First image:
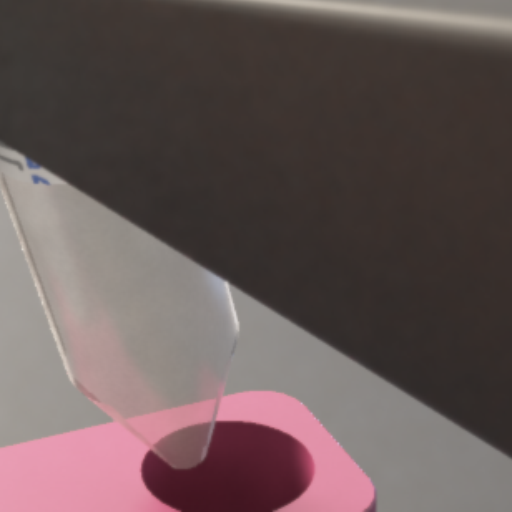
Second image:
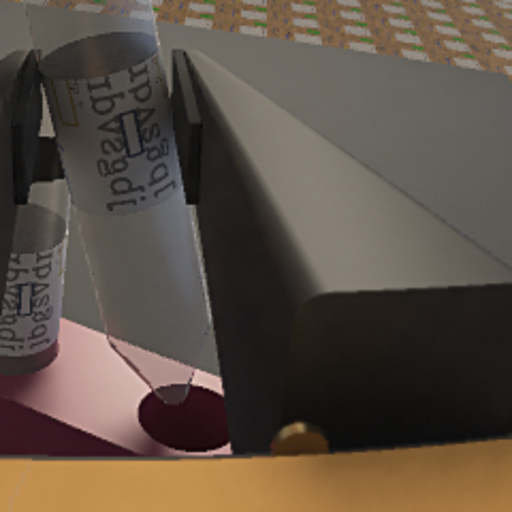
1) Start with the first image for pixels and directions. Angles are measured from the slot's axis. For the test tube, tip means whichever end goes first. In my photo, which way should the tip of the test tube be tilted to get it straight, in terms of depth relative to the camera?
Toward the camera
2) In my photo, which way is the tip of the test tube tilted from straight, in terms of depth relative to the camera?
Away from the camera
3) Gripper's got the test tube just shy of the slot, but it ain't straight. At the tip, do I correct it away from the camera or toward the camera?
Toward
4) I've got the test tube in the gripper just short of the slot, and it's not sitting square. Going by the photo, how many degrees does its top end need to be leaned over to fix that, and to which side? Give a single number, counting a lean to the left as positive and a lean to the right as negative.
-11°
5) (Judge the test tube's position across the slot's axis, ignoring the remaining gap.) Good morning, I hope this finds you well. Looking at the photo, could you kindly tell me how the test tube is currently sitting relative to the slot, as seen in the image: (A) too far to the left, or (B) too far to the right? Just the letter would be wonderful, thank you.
A
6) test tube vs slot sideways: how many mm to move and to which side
6.2 mm, right
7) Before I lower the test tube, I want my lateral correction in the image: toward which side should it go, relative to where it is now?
The right.
